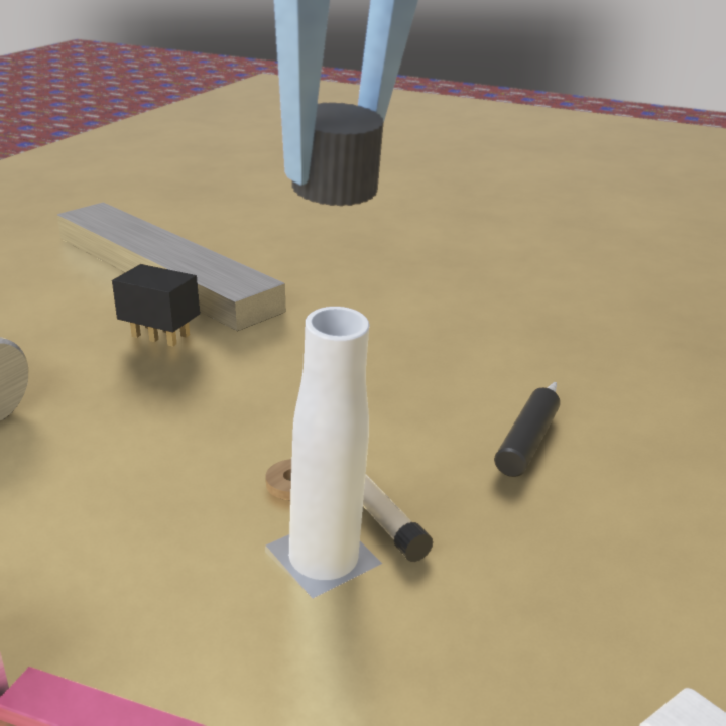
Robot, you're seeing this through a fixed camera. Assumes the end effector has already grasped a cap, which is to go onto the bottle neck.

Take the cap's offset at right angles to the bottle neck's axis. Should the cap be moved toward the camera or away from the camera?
toward the camera
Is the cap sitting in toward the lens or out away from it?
out
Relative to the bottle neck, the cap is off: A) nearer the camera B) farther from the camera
B
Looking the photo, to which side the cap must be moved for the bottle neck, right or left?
Right
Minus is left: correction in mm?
3.1 mm
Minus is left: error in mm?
-3.1 mm
